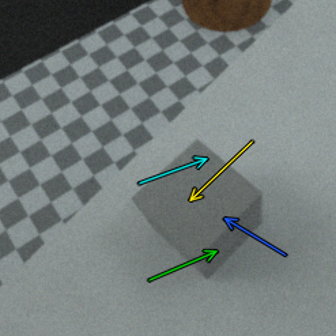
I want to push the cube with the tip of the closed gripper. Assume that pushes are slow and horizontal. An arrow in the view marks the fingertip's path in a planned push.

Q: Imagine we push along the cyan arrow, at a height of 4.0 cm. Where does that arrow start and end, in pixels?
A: From (139, 183) to (206, 159)

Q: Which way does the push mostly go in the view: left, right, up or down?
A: right

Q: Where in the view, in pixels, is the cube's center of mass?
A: (202, 211)

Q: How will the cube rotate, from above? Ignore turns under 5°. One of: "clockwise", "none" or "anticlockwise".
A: clockwise
